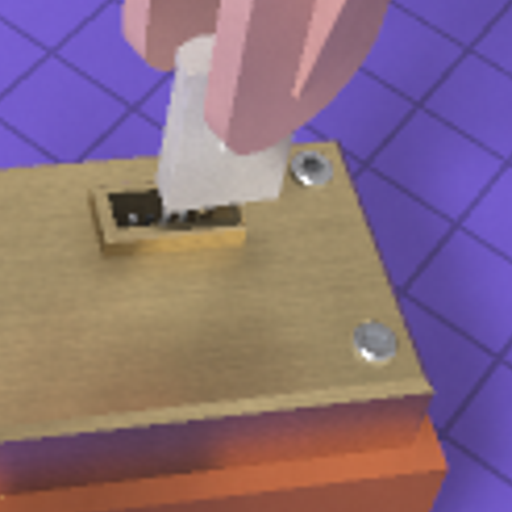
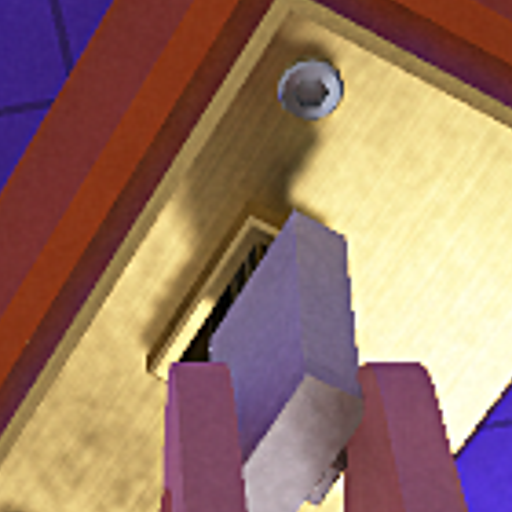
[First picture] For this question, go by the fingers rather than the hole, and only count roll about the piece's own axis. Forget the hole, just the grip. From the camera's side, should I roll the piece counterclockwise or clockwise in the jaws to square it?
counterclockwise
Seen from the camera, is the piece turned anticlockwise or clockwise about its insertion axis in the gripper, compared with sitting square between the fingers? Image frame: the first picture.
Clockwise
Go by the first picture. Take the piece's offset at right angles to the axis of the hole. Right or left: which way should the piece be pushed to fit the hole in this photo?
It should be pushed to the left.
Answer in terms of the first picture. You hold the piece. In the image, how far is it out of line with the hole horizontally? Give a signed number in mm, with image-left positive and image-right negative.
-5 mm
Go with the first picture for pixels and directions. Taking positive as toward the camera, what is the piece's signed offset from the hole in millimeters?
-2 mm
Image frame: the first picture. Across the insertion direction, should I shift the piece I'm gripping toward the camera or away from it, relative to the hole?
I should shift it toward the camera.
